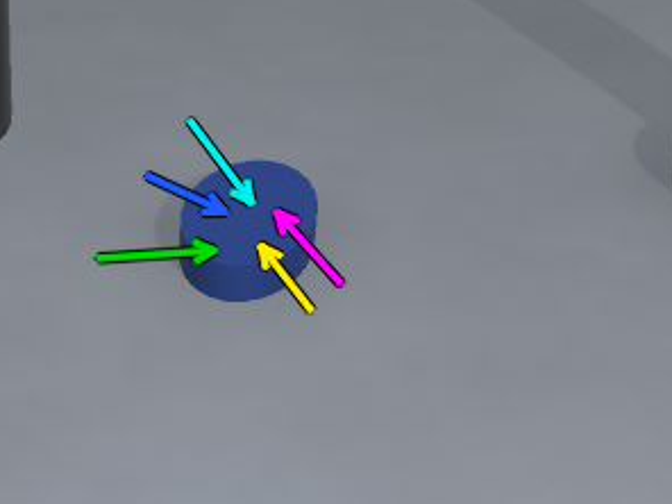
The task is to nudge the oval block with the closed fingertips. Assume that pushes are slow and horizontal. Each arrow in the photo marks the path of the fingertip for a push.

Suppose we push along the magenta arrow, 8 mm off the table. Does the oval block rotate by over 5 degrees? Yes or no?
Yes
